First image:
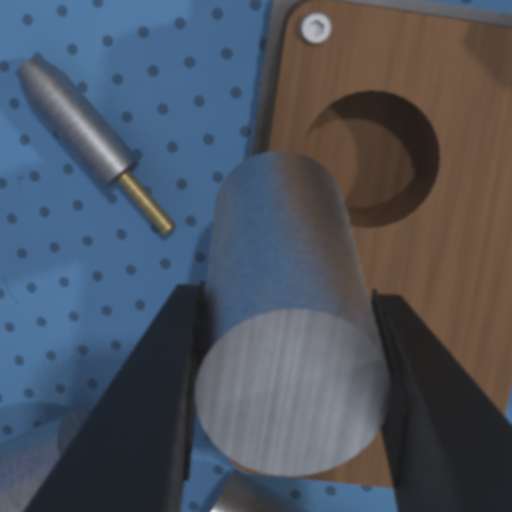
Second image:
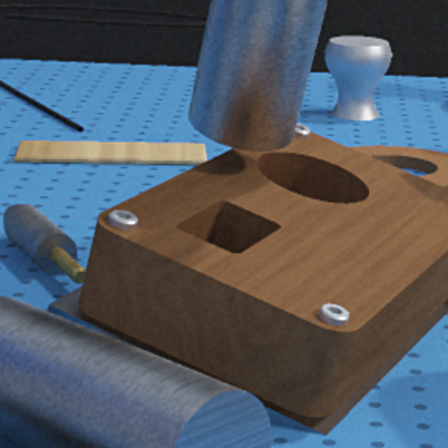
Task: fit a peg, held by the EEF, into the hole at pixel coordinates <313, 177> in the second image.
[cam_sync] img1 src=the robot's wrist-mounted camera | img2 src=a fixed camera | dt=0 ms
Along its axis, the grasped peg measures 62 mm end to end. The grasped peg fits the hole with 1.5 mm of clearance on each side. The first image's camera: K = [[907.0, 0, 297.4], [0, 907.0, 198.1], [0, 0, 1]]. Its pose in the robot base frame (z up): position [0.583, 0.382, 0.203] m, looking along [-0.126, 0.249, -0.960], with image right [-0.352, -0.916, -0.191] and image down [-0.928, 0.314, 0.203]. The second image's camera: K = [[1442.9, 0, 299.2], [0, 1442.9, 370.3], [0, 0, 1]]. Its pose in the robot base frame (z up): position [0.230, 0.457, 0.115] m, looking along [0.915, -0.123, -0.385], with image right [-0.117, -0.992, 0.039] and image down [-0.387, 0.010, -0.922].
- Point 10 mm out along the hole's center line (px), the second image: [324, 138]
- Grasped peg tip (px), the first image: [279, 213]
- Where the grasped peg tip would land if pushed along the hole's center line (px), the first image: [278, 201]
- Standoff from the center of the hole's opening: 9 mm
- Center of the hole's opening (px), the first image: [370, 160]
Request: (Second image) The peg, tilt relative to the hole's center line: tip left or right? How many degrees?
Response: 1.9° right
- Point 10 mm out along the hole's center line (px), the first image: [377, 171]
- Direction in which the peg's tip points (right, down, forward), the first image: [-0.05, -0.36, 0.93]
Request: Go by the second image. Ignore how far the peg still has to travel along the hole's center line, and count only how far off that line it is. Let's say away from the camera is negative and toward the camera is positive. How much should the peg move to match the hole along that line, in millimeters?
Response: -5 mm
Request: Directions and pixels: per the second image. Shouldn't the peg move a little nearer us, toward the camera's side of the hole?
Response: No
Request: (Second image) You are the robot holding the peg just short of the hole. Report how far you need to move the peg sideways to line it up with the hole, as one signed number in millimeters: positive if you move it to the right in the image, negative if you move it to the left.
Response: +20 mm
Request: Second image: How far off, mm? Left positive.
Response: 20 mm
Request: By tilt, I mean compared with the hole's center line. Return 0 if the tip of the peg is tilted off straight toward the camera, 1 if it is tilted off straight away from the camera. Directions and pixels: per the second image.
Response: 1
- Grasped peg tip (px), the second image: [240, 124]
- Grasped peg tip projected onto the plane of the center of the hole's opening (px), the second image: [231, 160]
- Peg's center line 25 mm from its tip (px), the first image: [284, 270]
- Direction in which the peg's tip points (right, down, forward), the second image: [-0.22, 0.79, 0.57]
